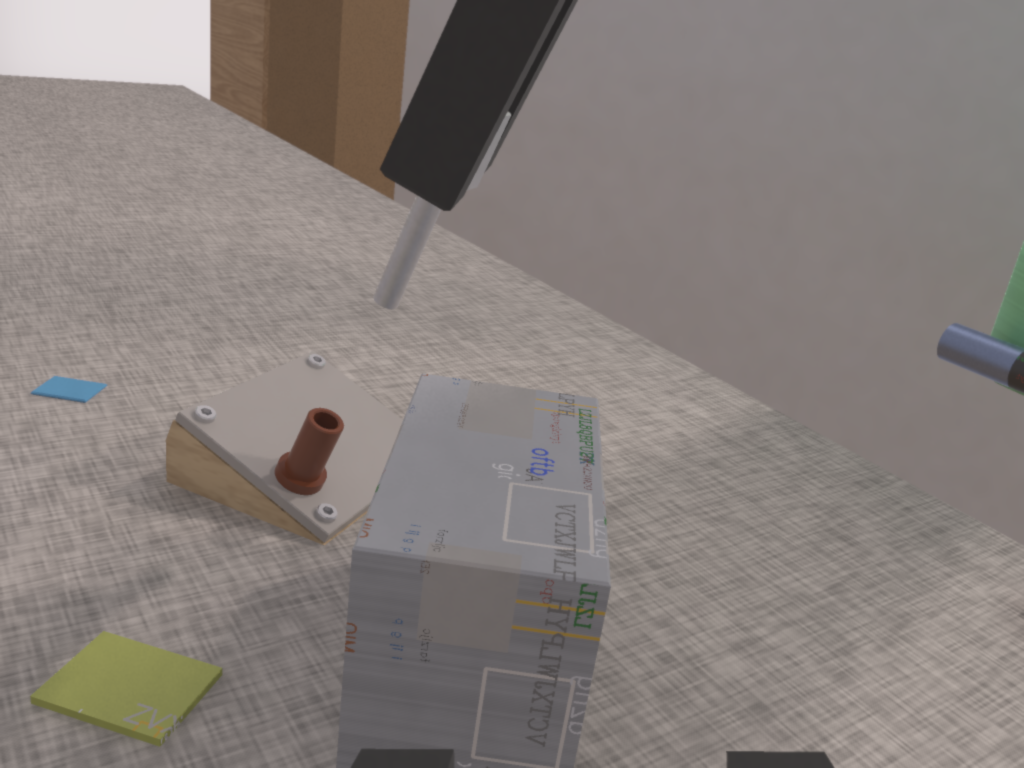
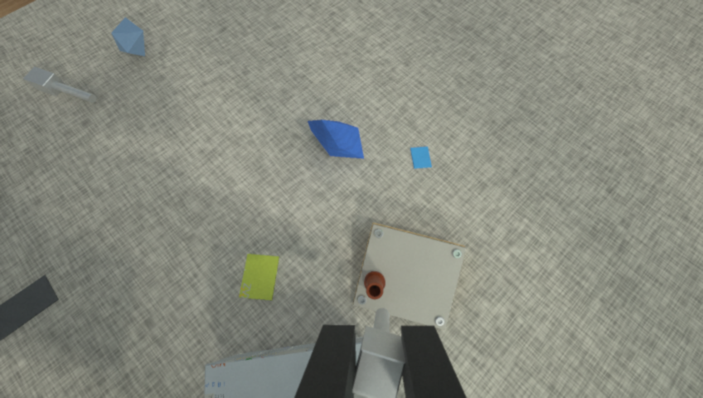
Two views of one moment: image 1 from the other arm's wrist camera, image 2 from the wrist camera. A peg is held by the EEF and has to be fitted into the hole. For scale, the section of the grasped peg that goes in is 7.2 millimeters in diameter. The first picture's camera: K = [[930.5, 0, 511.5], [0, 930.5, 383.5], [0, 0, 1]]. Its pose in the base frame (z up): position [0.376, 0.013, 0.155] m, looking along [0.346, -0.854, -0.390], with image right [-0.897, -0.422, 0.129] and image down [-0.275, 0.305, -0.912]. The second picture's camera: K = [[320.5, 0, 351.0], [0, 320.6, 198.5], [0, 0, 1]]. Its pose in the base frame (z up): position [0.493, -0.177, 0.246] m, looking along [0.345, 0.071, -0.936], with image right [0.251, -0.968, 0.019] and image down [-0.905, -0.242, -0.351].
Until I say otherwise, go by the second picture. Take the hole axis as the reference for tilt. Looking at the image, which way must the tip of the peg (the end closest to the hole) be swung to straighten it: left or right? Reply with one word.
left

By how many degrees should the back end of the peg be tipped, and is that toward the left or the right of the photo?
2.7°, toward the right.

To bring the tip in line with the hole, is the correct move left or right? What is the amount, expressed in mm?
4.0 mm left

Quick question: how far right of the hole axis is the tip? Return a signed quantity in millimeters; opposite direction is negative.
4.0

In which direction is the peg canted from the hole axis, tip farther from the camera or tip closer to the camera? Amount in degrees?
1.4° farther

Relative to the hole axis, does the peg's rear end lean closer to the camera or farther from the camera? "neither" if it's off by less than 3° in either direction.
neither
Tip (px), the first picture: (385, 301)
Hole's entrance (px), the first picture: (326, 419)
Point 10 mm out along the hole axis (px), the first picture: (338, 394)
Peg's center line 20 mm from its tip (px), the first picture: (412, 240)
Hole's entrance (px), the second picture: (374, 291)
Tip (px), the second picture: (382, 314)
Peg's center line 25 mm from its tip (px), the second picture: (380, 334)
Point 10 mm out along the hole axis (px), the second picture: (374, 295)
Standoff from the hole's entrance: 41.6 mm
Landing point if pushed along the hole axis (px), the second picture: (380, 291)
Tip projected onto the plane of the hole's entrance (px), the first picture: (331, 413)

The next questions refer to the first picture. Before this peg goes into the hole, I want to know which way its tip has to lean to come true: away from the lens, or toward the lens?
Toward the lens

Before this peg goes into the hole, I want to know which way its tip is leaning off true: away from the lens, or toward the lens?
Away from the lens
